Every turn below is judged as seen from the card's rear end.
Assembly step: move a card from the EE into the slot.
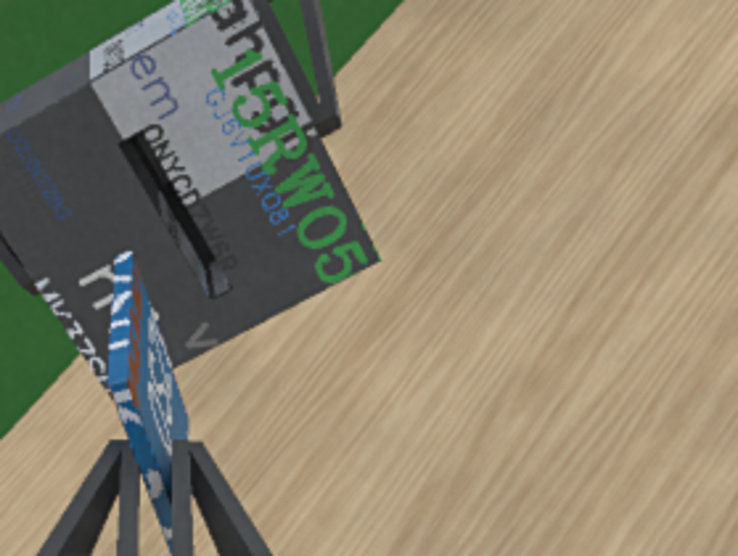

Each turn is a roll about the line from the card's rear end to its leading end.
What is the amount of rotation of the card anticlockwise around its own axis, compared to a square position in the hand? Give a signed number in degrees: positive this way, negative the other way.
17

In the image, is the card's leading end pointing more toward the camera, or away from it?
Away
